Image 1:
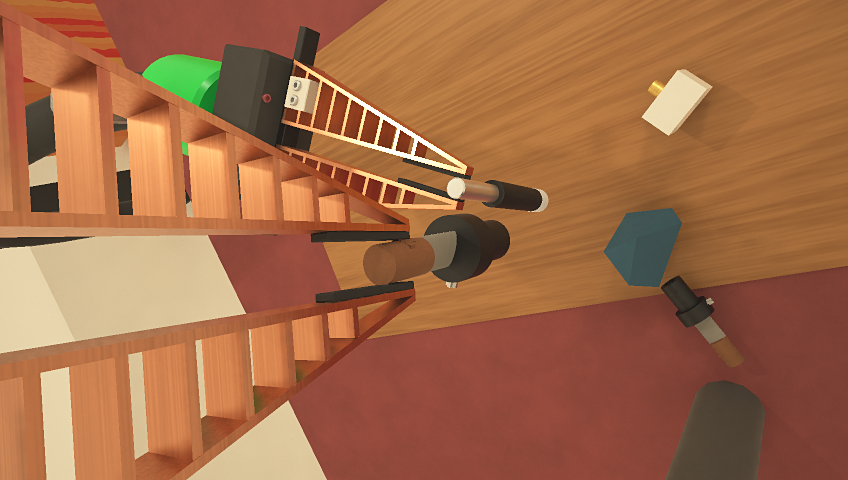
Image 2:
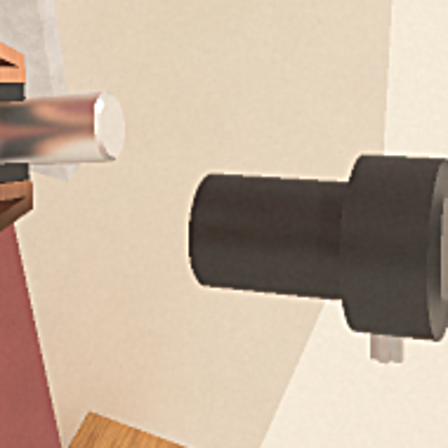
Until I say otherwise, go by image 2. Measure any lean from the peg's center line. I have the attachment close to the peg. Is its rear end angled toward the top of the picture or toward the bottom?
Bottom
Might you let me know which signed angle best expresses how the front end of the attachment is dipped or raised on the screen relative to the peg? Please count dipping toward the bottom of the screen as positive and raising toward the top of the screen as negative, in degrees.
-5.6°
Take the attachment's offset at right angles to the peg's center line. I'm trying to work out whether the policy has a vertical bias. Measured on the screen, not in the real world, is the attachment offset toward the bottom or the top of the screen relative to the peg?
Bottom
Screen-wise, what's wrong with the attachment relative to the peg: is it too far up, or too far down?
It's too far down on the screen.
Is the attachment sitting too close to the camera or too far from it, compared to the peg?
Too far
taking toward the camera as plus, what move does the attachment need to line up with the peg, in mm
+24.2 mm
